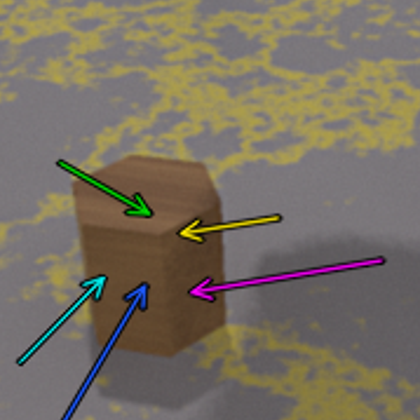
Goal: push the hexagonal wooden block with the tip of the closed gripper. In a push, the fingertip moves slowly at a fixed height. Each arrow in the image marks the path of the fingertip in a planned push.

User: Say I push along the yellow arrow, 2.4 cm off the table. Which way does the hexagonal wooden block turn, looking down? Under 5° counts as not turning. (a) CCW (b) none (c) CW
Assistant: b
